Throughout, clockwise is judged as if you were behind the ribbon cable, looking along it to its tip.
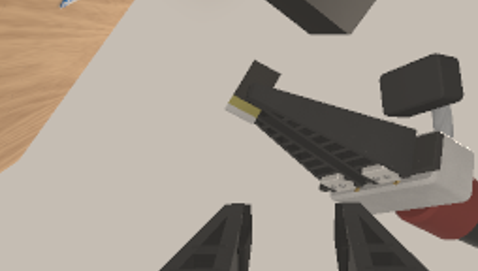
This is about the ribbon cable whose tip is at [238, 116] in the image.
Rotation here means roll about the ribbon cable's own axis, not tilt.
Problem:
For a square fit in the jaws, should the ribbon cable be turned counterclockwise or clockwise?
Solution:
counterclockwise
